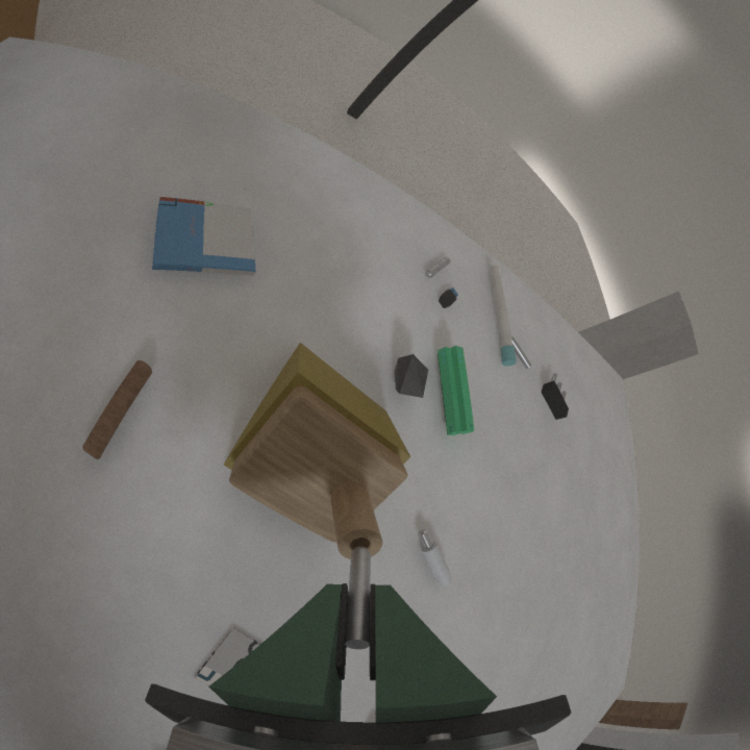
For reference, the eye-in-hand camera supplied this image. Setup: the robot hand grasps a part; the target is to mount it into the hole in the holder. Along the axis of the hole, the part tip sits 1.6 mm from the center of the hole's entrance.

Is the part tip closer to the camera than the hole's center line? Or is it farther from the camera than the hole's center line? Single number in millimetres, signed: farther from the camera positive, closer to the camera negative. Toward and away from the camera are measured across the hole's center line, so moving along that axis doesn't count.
0
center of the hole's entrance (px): [360, 545]
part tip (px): [361, 548]
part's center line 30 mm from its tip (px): [358, 625]
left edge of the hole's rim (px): [350, 547]
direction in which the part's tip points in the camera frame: [0.00, -0.35, 0.94]
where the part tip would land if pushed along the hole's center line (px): [360, 545]
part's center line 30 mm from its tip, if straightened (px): [378, 622]
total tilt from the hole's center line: 11°
